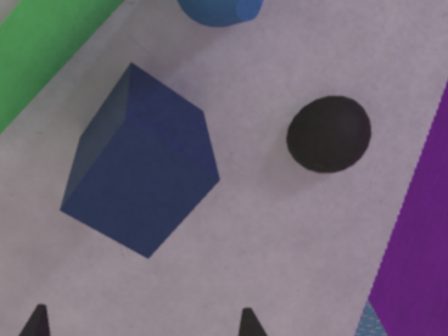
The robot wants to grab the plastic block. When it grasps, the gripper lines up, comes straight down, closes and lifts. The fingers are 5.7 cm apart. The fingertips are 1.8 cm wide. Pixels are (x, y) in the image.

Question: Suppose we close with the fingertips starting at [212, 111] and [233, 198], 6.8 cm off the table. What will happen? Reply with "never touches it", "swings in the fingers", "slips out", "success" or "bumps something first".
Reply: slips out
